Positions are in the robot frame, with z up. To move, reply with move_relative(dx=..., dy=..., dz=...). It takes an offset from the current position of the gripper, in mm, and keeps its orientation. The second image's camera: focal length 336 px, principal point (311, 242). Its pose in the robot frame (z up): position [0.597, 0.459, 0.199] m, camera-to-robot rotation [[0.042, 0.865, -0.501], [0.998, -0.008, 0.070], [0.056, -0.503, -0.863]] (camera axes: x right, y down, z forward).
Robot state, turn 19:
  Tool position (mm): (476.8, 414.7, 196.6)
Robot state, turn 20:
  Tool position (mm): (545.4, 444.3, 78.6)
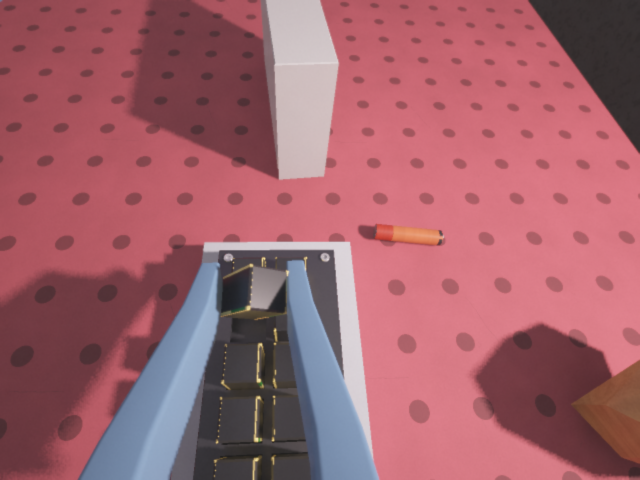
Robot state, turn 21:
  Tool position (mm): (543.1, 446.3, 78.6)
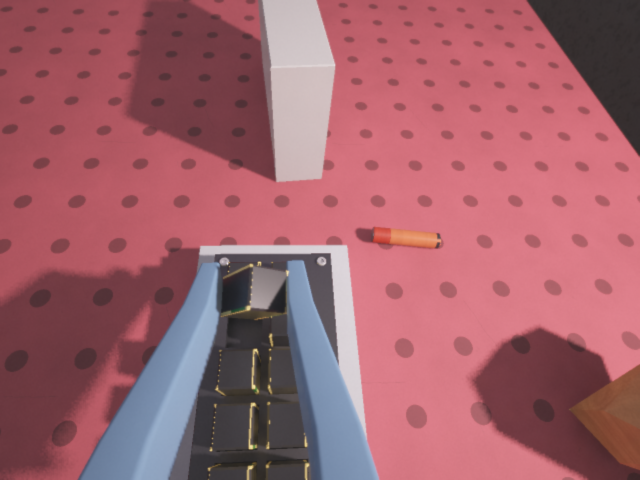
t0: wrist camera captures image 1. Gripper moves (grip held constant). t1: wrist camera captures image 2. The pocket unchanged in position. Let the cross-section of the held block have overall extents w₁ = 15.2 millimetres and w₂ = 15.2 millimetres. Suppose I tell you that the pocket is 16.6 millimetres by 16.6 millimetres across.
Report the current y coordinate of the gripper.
446.3
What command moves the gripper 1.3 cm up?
move_relative(dx=0.0, dy=0.0, dz=13.0)
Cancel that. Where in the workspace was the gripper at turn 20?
(545.4, 444.3, 78.6)
